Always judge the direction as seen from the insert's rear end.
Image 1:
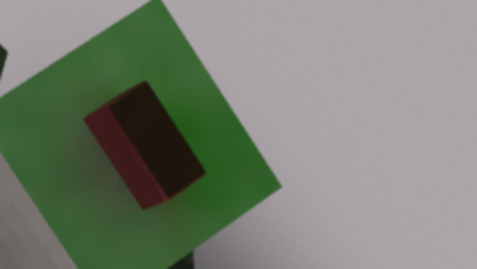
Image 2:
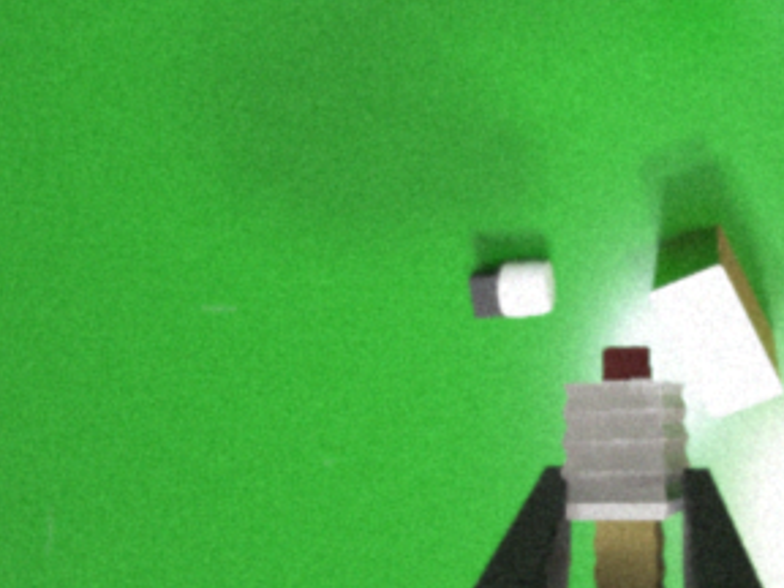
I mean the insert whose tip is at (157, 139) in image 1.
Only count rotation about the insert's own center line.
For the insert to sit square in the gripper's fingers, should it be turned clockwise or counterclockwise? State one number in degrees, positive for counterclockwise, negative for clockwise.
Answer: -16
